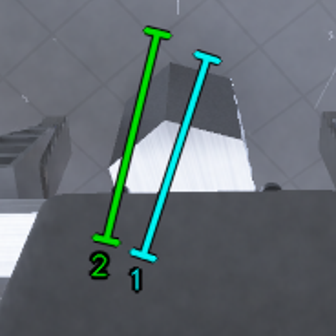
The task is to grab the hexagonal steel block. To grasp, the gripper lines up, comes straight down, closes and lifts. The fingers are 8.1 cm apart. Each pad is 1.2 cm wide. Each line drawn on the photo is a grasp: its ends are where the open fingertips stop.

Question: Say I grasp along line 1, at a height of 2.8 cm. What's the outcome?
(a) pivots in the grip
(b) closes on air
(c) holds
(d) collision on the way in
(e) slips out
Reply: c
